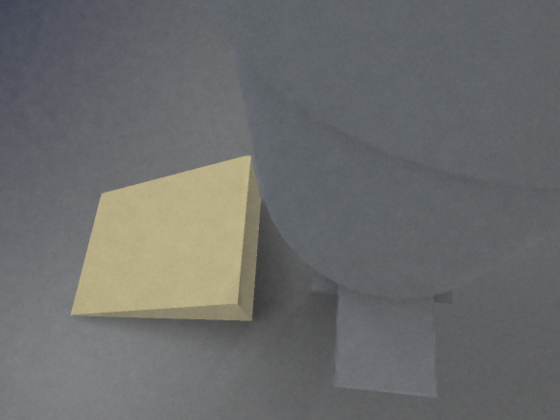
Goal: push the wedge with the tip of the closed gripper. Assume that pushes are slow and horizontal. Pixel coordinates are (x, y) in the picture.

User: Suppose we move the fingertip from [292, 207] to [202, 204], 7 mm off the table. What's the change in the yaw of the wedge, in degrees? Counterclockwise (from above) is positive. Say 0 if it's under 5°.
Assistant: 22

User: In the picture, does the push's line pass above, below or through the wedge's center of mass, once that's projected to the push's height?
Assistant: Above it

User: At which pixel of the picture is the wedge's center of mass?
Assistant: [189, 245]

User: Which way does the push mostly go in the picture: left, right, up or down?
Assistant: left
